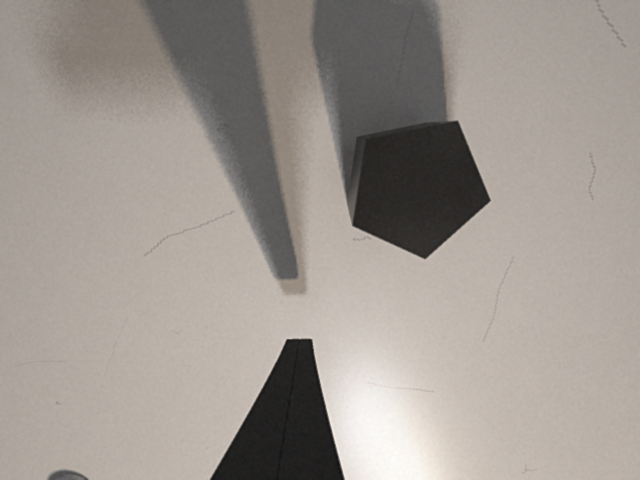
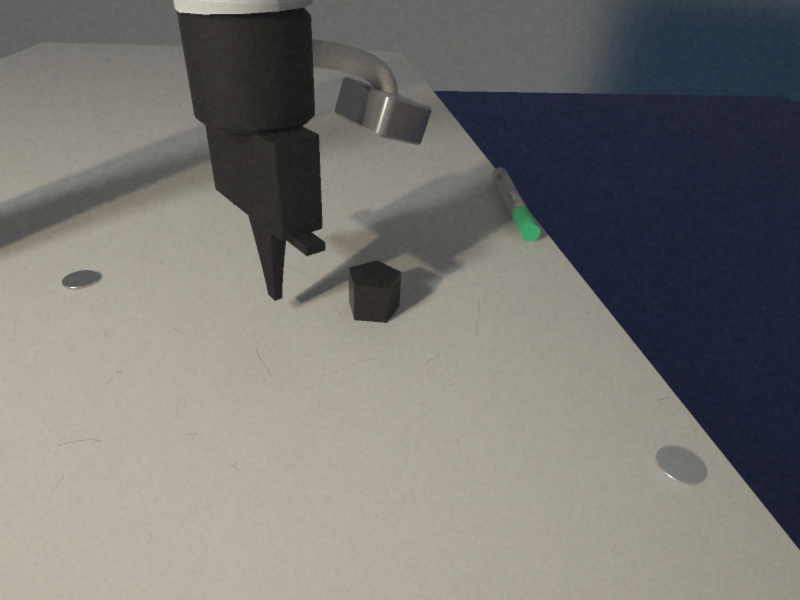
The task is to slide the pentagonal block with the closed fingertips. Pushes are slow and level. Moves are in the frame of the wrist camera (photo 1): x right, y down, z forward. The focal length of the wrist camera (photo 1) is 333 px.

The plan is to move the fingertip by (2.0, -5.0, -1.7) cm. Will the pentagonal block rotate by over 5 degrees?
Yes
